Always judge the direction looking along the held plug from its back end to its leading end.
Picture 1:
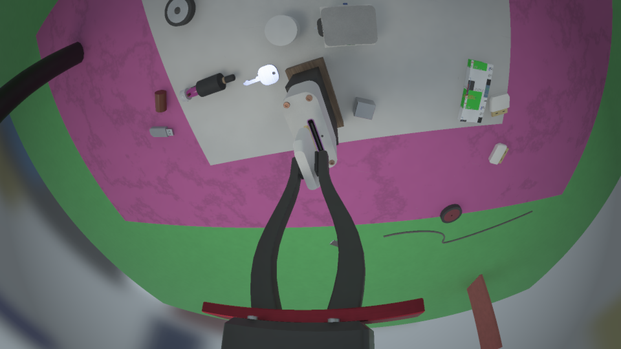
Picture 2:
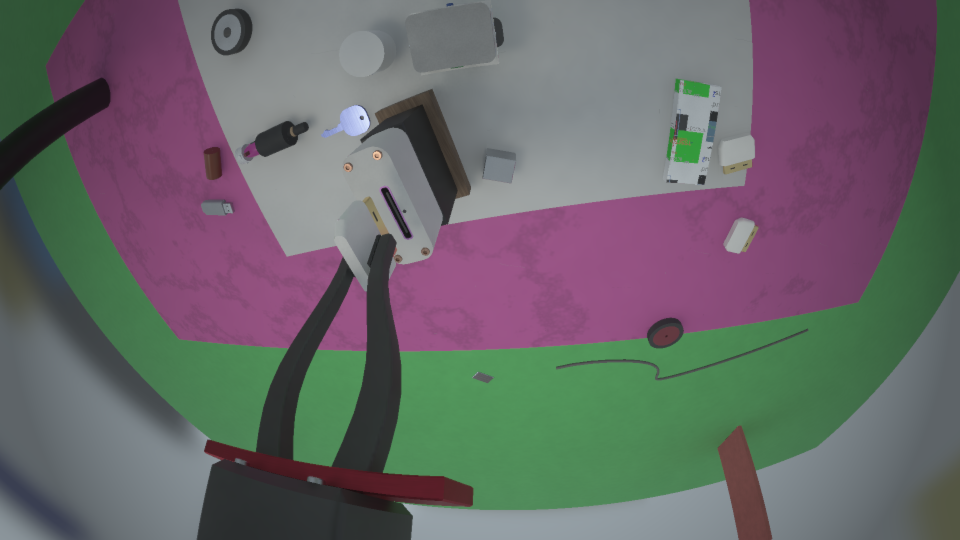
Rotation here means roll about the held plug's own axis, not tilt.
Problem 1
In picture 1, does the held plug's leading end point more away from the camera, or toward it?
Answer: away

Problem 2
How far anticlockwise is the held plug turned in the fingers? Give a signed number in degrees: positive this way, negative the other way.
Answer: 0
